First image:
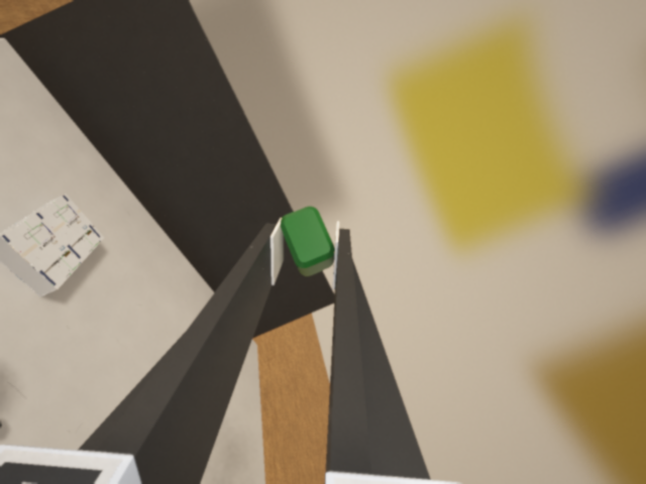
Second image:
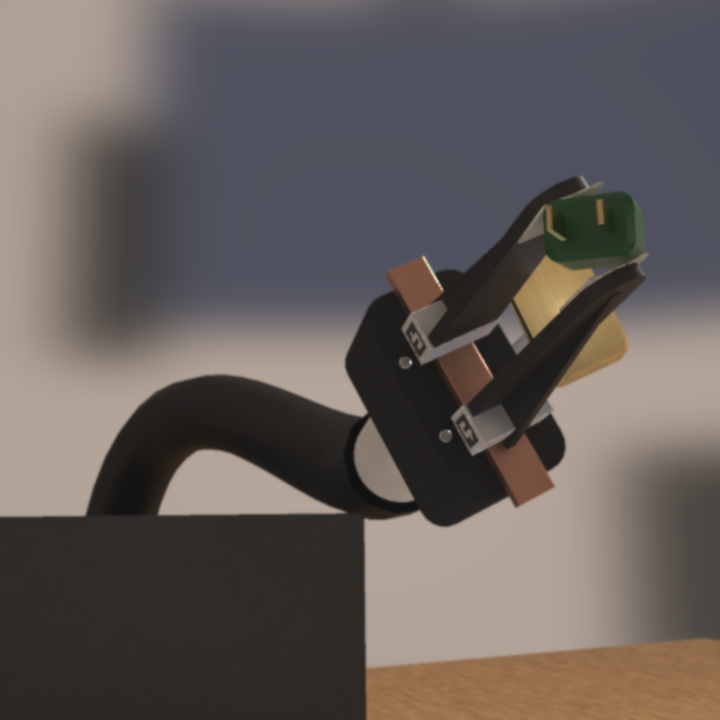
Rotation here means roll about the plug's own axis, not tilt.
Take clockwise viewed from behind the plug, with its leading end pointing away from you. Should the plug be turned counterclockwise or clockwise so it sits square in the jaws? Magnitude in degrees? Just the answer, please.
clockwise, 27°
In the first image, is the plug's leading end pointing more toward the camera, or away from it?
away
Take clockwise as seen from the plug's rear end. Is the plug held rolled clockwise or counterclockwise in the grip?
counterclockwise
